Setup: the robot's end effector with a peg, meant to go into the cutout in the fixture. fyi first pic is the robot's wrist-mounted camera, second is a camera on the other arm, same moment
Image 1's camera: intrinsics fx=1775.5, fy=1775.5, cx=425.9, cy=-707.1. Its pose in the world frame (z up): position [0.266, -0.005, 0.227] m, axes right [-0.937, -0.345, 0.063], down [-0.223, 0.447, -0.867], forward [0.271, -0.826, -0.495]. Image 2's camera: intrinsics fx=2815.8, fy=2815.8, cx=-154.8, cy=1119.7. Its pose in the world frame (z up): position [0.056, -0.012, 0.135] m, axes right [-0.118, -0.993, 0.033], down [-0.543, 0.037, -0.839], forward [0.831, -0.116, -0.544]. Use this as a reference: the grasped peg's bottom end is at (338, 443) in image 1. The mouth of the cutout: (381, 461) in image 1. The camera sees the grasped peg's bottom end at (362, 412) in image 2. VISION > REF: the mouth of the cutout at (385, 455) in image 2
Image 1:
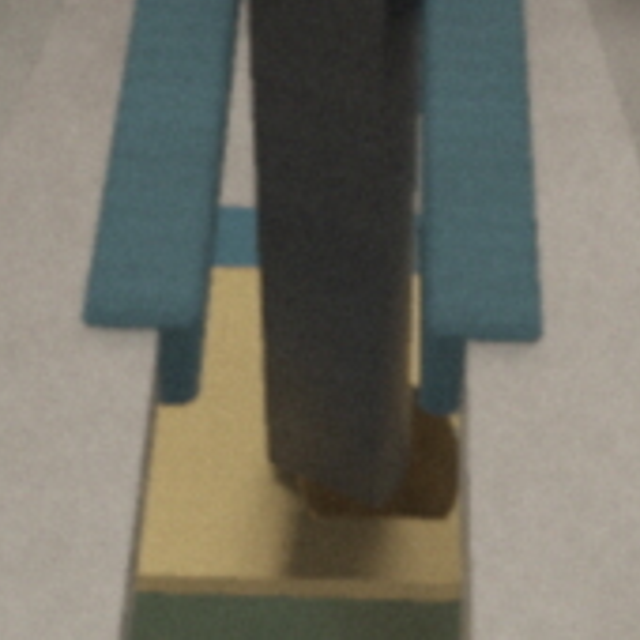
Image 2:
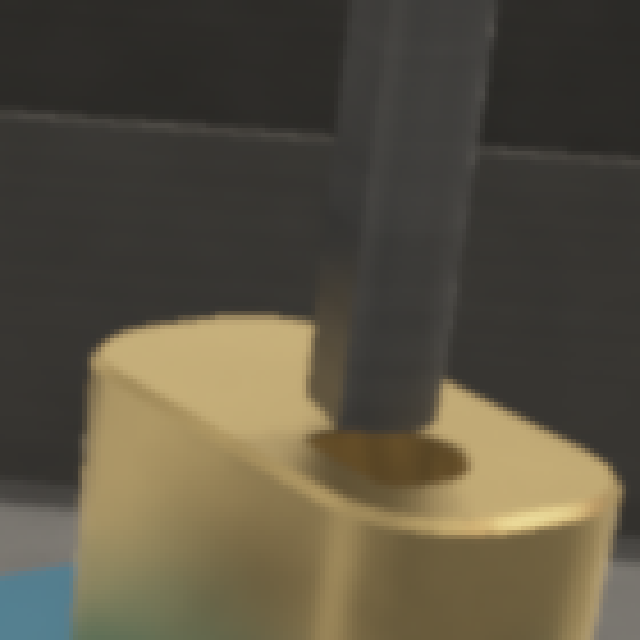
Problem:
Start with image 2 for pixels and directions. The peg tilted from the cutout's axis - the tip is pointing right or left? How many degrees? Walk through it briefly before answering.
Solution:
Tip at (362, 412)
30 mm back along its center line: (407, 58)
If it were straight, that would be at (410, 62)
The difference has a component of 3.2 px left
At about 12.07 px/mm, that's 3.2 / 12.07 = 0.3 mm
Its top leans asin(0.3 / 30) = 1° that way, so its tip points right
Final answer: Right, 1°
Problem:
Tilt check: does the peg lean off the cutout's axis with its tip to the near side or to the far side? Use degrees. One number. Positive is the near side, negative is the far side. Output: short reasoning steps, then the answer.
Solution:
If it were straight, the peg would be seen about 72° from end-on
It's seen about 75° from end-on
Its top leans 75 - 72 = 3° to the far side, so its tip points to the near side
Final answer: +3
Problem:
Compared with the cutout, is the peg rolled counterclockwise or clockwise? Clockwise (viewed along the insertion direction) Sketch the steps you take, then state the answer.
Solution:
Across its tip, its midline runs from (305, 412) to (419, 412)
Matched to the cutout, that would run from (314, 417) to (409, 406)
So it's rolled about 20° clockwise
Final answer: Clockwise
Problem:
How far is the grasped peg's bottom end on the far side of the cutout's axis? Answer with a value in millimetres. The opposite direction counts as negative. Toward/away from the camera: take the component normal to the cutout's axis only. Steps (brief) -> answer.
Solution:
Image 2: tip at (362, 412), cutout at (385, 455)
Image 1: tip at (338, 443), cutout at (381, 461)
Let g be the gap along the axis, d the offset away from image 2's camera, and s the offset to the right in image 2
s ≈ -2.5 mm
In image 2 it looks 3.5 mm out along the axis: 0.95 g + 0.32 d = 3.5
In image 1 it looks -4.1 mm across the axis (right is positive): -0.83 d + 0.56 s = -4.1
Solving: g = 2.6 mm, d = 3.3 mm
Final answer: +3.3
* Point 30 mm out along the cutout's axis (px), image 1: (398, 270)
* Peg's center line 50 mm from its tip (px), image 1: (334, 81)
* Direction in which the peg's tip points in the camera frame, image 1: [-0.02, 0.88, 0.48]
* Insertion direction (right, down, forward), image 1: [-0.06, 0.87, 0.50]
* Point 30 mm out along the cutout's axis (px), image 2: (434, 106)
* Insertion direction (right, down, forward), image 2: [-0.03, 0.84, 0.54]
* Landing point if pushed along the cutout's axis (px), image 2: (358, 440)
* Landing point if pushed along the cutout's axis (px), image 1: (337, 459)
